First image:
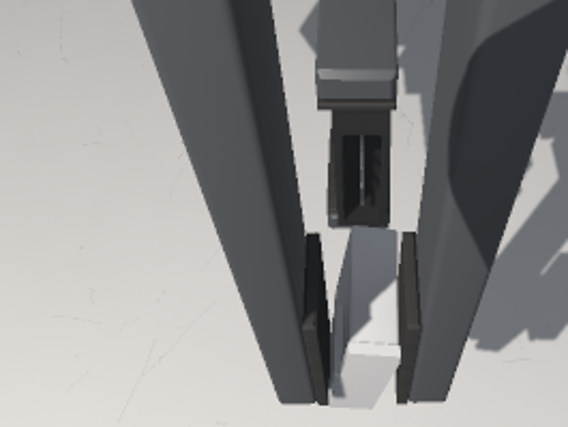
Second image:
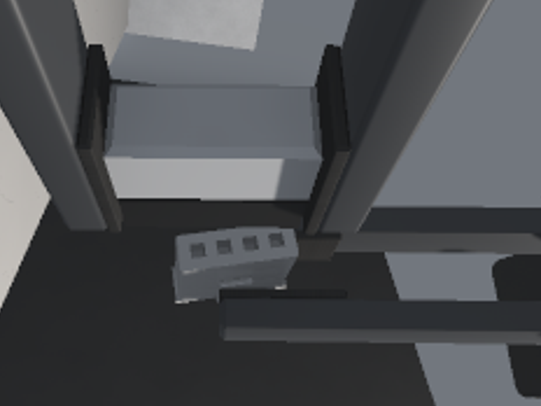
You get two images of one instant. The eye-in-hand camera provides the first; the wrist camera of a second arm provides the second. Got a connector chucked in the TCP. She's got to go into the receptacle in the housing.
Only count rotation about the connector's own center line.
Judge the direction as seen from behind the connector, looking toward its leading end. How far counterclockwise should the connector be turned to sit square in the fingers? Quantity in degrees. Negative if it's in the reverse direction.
10

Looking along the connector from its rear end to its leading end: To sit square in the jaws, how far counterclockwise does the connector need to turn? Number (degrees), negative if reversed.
10

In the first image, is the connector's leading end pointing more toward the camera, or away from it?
away
